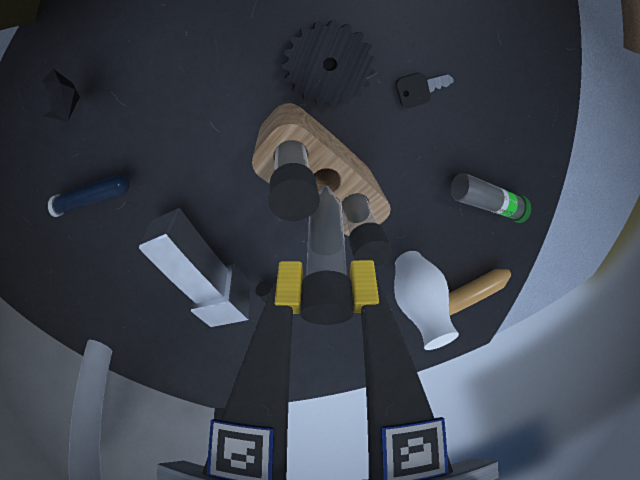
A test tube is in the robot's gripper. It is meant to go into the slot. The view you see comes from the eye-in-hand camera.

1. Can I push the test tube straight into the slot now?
Not yet. Tilt the test tube's rear end 8 deg right and 4 deg closer to the camera, pivoting on its tip. Move the test tube 0.9 mm right and 1.6 mm closer to the camera. Then push it straight in.

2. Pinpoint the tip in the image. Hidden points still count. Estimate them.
(325, 188)

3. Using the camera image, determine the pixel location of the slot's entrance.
(325, 182)

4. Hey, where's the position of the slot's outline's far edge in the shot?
(328, 194)

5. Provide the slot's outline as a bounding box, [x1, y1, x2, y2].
[310, 169, 340, 195]

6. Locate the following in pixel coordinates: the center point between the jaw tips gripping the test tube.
(326, 266)

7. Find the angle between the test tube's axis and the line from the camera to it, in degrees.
38 deg

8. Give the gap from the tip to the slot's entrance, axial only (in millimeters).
2.4 mm

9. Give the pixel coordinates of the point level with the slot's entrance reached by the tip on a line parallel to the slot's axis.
(324, 185)

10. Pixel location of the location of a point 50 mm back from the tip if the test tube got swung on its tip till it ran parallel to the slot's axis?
(346, 272)
